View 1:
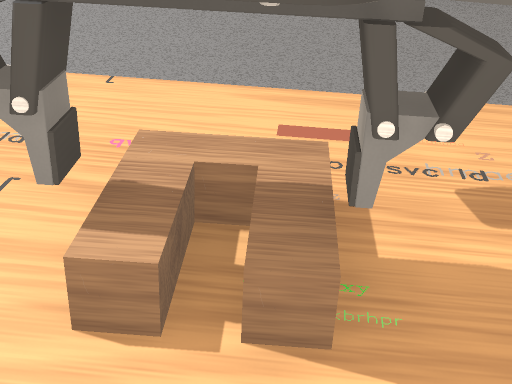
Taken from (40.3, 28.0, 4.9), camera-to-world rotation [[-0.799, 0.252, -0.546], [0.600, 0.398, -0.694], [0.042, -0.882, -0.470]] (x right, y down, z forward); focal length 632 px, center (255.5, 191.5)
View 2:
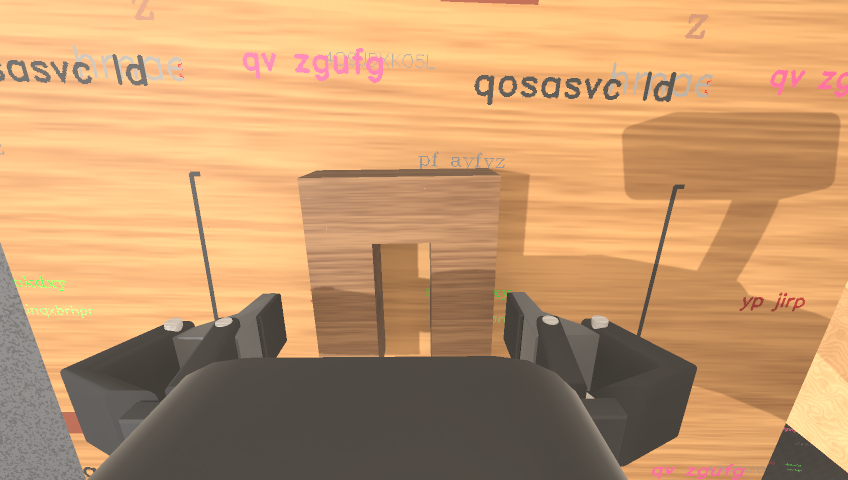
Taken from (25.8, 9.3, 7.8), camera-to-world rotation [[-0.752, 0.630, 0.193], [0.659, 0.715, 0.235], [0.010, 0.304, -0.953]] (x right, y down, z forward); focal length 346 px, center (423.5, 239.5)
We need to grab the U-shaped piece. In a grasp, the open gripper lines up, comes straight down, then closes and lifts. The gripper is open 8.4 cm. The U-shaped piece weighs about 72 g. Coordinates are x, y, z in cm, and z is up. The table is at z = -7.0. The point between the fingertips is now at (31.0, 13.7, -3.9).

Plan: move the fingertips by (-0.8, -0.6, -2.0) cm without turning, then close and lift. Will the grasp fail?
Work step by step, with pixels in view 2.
Open fingertips: (303, 272) and (500, 271)
Their height above the table: 1.1 cm
Way in: clear.
The fingers overlap it by 1.3 cm from their tips.
Width at the pads: 7.1 cm
Once gripped, the pads press on it head-on.
Weight: about 72 g
Center of mass: (404, 268), 0.2 cm horizontally from the middle of where it's gripped
The pads can hold that.
Answer: No.
